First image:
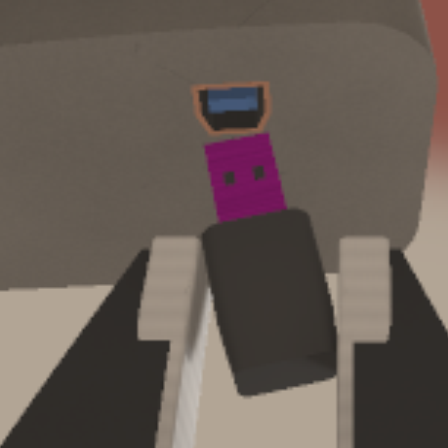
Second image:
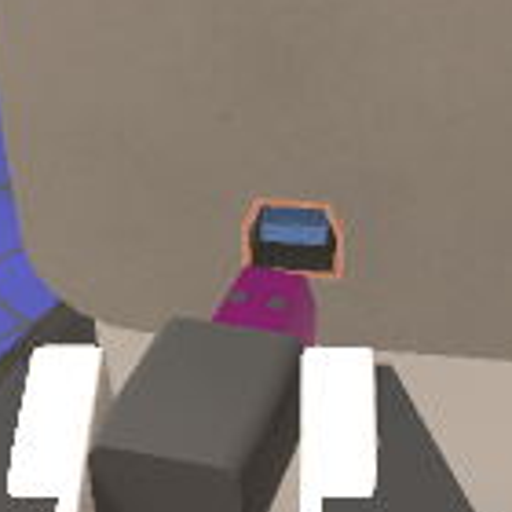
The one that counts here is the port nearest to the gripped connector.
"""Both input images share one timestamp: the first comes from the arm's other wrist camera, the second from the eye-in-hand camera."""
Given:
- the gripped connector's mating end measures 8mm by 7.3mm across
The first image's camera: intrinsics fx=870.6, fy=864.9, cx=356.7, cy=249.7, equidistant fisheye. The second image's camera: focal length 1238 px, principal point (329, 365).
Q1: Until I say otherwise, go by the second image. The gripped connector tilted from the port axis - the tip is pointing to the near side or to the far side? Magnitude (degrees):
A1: 7.9° to the far side
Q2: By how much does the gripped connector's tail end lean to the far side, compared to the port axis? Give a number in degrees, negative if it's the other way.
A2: -7.9
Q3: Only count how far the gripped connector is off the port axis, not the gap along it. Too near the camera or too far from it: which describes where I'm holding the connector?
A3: Too far from it.
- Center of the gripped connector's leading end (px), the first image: (238, 153)
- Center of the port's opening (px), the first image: (232, 109)
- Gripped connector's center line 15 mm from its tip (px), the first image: (261, 258)
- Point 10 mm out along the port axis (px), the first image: (232, 164)
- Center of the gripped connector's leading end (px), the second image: (274, 302)
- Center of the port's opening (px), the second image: (292, 239)
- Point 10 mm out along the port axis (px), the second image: (281, 306)
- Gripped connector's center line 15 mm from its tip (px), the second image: (225, 394)
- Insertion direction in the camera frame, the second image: [0.08, -0.69, 0.72]
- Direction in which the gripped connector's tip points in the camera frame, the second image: [0.24, -0.54, 0.81]
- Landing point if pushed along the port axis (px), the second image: (285, 244)
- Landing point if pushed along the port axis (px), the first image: (238, 105)
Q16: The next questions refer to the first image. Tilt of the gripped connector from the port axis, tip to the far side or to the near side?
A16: Near side
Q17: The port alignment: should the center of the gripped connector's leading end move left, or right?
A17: Left
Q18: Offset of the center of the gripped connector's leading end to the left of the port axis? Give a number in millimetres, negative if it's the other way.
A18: -0.7
